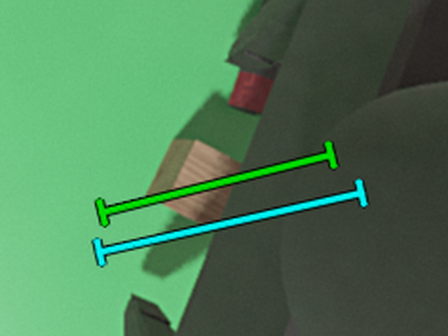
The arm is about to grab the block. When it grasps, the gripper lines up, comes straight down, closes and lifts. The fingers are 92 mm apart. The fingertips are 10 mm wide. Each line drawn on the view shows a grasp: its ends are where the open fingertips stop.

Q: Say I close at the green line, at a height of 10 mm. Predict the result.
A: It's held firmly, and lifts cleanly.
